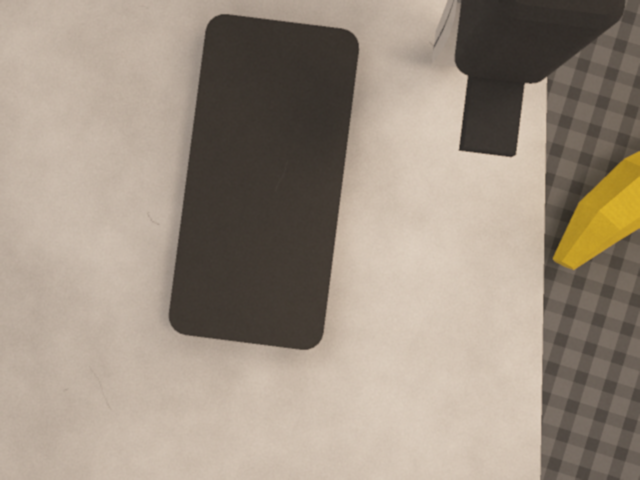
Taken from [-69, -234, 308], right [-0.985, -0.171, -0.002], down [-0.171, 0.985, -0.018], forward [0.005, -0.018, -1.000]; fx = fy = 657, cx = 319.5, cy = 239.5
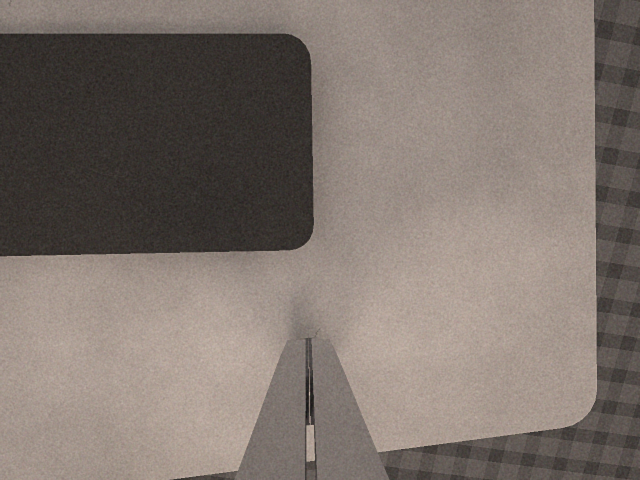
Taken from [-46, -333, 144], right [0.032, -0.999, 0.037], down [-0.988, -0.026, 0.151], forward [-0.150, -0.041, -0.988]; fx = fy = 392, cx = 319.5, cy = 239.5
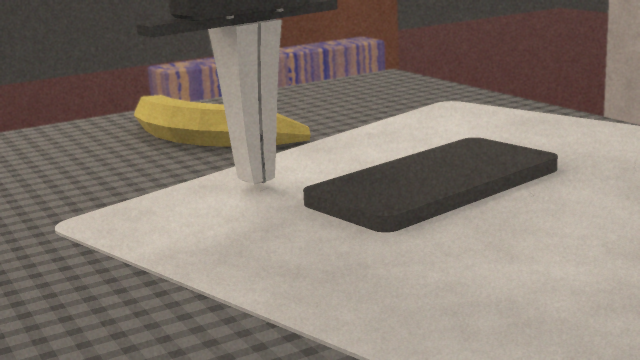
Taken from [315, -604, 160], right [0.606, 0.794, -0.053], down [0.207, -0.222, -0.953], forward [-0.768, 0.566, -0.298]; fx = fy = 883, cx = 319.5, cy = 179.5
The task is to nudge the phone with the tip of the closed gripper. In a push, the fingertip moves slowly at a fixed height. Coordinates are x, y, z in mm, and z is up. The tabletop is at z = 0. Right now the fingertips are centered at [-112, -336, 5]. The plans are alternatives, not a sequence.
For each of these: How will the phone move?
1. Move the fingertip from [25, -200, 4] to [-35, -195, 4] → It slides, and turns counterclockwise by about 20° (seen from above).
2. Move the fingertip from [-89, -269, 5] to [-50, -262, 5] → It slides along with almost no turn.
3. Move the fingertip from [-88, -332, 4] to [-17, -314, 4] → It slides, and turns counterclockwise by about 35° (seen from above).
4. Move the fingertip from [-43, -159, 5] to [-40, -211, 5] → It slides along with almost no turn.
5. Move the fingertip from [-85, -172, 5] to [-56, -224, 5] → It slides along with almost no turn.
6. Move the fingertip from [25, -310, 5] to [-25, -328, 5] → It slides, and turns clockwise by about 20° (seen from above).
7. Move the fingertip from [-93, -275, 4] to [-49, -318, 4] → It slides, and turns counterclockwise by about 20° (seen from above).
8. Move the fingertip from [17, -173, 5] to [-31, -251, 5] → It slides, and turns counterclockwise by about 15° (seen from above).
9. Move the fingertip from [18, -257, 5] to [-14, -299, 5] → It slides, and turns clockwise by about 15° (seen from above).
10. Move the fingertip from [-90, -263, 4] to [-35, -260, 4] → It slides along with almost no turn.
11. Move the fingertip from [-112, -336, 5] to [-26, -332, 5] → It slides, and turns counterclockwise by about 25° (seen from above).
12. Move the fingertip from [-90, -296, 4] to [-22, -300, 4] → It slides, and turns counterclockwise by about 35° (seen from above).
